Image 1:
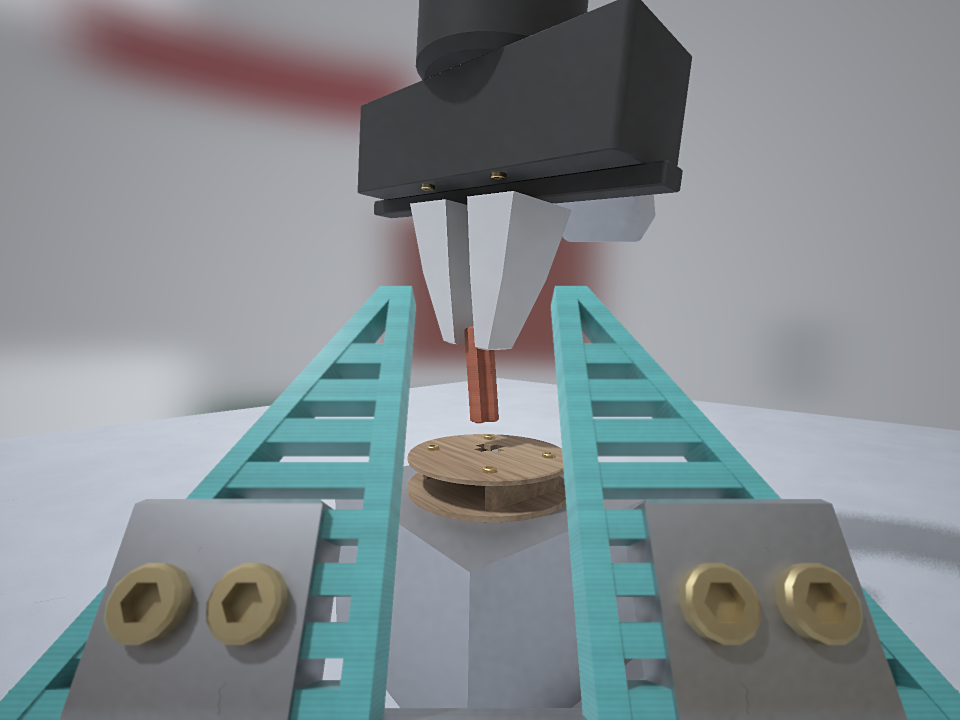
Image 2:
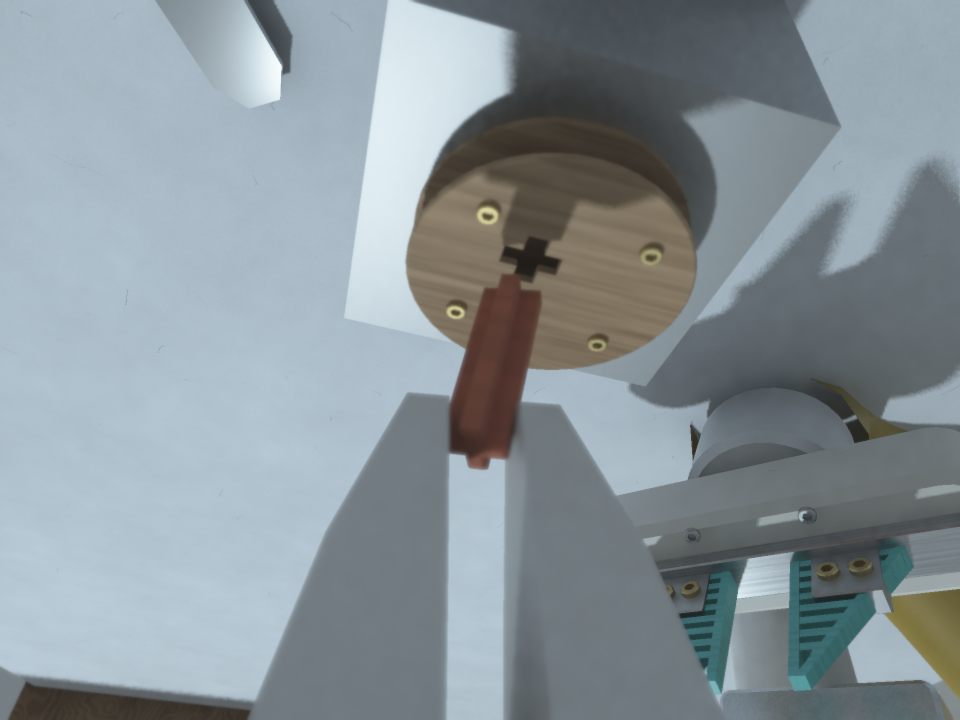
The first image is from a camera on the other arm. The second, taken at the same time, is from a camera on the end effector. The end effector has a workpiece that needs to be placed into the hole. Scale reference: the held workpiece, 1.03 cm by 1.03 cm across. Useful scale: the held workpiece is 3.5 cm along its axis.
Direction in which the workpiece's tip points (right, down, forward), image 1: [0.07, 1.00, 0.00]
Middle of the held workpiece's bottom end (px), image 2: (513, 293)

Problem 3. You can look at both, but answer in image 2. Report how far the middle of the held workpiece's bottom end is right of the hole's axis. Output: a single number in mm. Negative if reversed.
-2.7

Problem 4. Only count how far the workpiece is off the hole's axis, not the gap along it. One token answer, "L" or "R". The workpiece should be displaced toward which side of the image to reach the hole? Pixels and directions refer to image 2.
R

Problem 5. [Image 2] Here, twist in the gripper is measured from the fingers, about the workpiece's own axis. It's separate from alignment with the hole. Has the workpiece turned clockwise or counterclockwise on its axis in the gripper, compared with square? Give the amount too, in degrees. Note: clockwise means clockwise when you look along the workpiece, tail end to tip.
Counterclockwise, 15.5 deg
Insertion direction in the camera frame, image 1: [-0.02, 1.00, 0.09]
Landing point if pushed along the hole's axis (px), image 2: (516, 258)
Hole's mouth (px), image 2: (530, 260)
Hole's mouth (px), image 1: (489, 447)
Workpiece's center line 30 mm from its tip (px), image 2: (479, 426)
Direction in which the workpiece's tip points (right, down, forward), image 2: [0.21, -0.74, 0.64]
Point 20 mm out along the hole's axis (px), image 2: (526, 339)
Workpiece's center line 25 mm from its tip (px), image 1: (480, 353)

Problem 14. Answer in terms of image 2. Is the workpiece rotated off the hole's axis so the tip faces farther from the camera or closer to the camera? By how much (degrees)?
Farther, 1.3 deg

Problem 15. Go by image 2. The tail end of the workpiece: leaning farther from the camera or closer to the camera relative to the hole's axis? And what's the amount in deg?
Closer, 1.3 deg
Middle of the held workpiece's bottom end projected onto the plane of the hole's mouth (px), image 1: (484, 446)
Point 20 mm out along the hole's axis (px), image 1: (490, 393)
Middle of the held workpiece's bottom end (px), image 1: (484, 421)

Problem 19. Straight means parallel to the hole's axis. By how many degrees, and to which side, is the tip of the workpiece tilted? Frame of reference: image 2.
6.9° to the right

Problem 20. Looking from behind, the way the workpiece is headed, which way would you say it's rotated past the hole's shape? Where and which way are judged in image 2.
Counterclockwise.

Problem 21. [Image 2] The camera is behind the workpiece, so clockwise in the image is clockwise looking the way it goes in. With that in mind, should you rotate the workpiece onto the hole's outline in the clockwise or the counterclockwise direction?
Rotate it in the clockwise direction.

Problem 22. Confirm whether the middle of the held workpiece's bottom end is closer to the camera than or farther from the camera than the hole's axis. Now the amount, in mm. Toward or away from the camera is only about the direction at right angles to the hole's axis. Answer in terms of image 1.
Farther, 1.8 mm

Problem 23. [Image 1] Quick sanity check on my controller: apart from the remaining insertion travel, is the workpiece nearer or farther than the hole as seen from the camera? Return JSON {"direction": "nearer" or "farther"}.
{"direction": "farther"}

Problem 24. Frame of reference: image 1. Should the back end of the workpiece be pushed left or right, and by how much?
Right, 4.9°

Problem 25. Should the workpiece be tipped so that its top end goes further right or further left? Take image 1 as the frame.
right

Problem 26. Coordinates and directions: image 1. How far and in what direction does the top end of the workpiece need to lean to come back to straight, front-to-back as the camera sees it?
5.1° toward the camera
